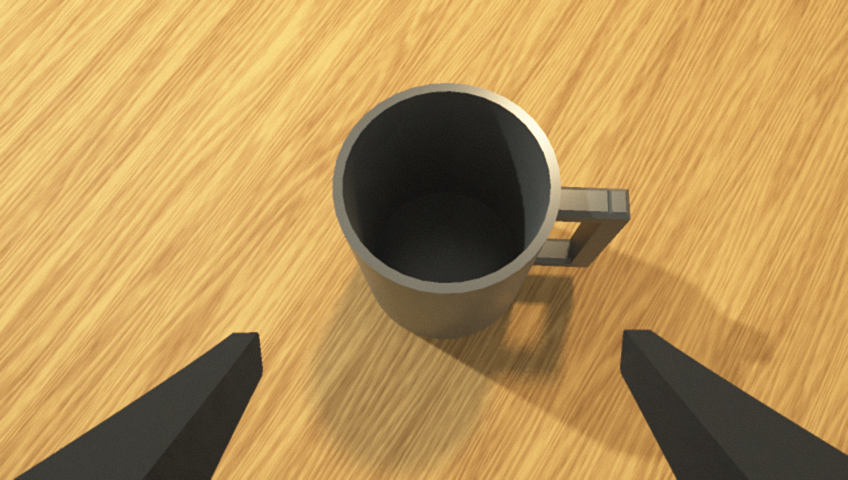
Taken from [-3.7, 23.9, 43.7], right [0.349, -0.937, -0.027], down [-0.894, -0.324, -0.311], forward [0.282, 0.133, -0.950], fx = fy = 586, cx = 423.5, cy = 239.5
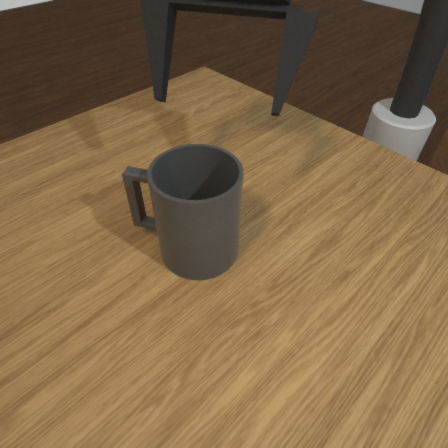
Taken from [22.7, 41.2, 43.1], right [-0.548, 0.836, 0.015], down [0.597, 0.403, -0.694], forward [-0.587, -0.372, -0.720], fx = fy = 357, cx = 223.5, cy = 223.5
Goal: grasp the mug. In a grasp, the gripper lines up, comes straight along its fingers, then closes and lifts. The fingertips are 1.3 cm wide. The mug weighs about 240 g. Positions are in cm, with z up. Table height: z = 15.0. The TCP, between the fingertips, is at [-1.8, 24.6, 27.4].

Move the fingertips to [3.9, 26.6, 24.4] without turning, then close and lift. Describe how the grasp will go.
It's held firmly, and lifts cleanly.

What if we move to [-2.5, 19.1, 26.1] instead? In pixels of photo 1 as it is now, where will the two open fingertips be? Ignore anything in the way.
[438, 449] and [795, 449]

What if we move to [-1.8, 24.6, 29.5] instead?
[235, 340] and [647, 337]
